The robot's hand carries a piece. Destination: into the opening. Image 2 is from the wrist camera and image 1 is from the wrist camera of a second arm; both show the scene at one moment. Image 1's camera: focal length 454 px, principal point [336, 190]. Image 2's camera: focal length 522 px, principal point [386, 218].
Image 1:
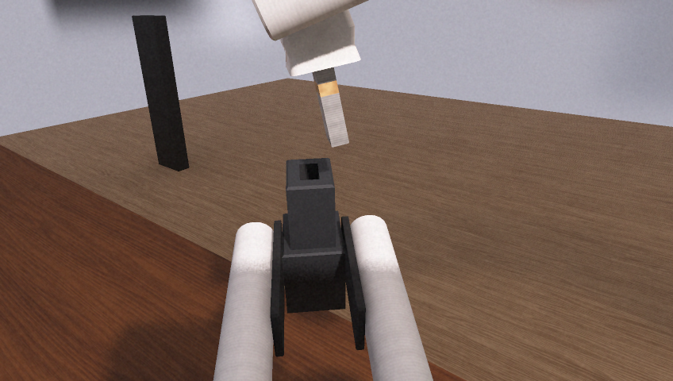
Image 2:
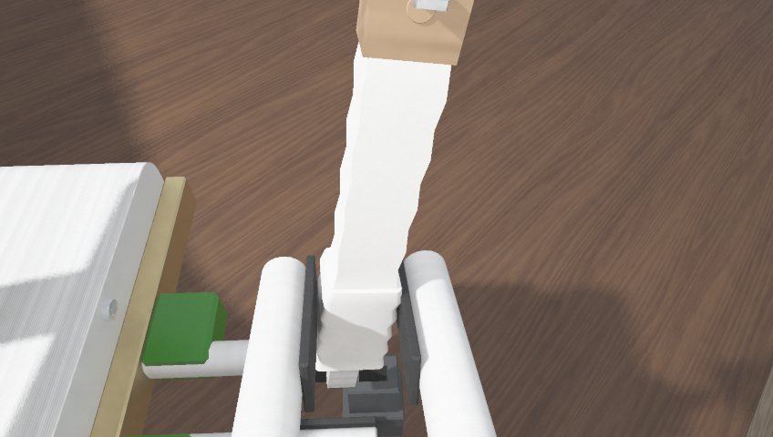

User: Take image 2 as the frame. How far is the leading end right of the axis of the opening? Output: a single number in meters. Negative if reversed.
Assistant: -0.0063

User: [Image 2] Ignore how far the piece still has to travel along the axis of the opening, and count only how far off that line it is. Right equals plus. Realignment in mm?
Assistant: 6.3 mm

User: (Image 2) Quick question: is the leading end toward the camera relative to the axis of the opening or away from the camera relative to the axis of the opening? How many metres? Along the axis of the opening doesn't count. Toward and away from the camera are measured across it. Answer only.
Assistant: toward, 0.0041 m

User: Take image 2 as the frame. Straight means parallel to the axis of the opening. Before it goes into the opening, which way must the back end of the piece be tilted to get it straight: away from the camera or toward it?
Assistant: The back end must be tilted 10° toward the camera.

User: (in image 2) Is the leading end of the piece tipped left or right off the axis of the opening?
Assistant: left

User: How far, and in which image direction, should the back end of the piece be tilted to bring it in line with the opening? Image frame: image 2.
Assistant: 9° to the left

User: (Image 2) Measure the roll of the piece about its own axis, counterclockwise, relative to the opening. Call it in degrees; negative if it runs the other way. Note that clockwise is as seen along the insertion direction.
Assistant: 5
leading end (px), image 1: [337, 141]
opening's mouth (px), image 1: [309, 171]
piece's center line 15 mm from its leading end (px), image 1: [315, 36]
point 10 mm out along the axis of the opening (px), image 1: [306, 115]
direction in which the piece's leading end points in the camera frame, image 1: [0.20, 0.90, 0.39]
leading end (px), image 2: [340, 381]
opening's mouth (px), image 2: [373, 373]
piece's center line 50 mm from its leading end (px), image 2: [383, 157]
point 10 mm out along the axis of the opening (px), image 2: [373, 353]
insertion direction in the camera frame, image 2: [-0.03, 0.61, 0.80]
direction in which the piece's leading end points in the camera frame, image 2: [-0.16, 0.73, 0.66]
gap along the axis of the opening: 0.0082 m
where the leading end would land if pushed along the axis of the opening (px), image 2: [342, 396]
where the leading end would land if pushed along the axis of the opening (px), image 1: [338, 188]
